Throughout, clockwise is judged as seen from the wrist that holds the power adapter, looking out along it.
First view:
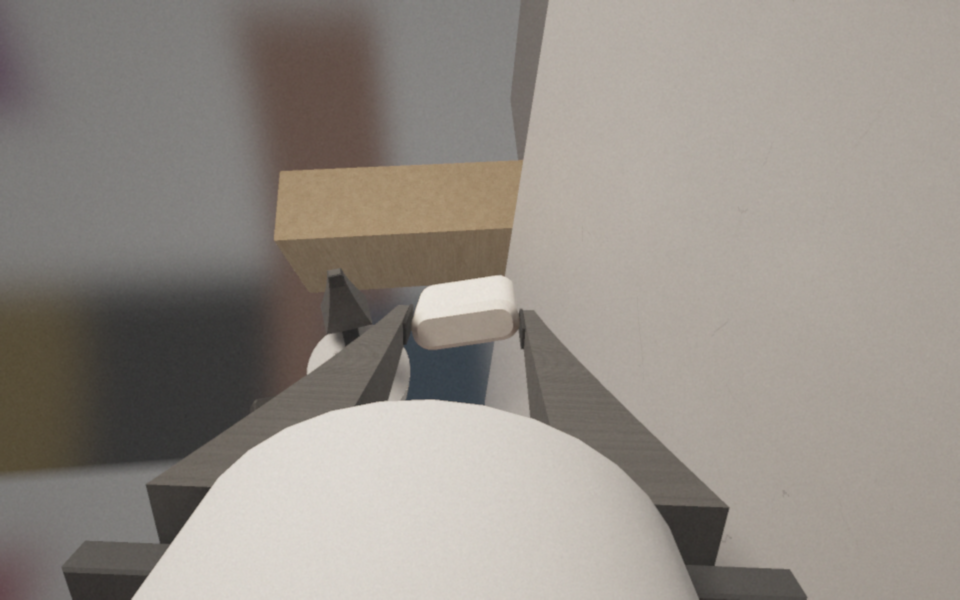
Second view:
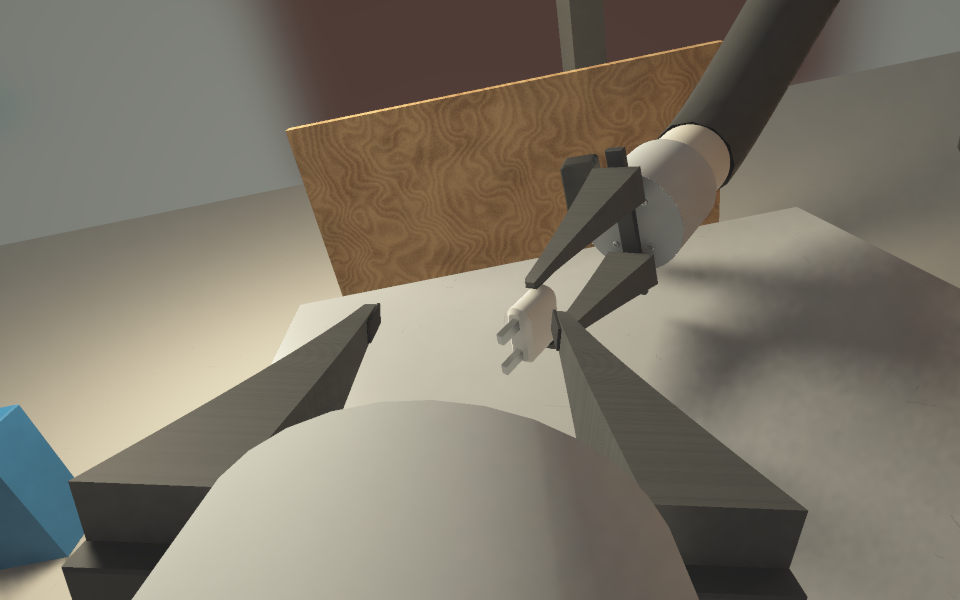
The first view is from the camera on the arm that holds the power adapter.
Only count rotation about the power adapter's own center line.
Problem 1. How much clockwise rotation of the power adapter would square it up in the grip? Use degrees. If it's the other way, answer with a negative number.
11
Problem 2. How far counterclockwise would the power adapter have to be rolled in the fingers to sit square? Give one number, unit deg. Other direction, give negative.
-11
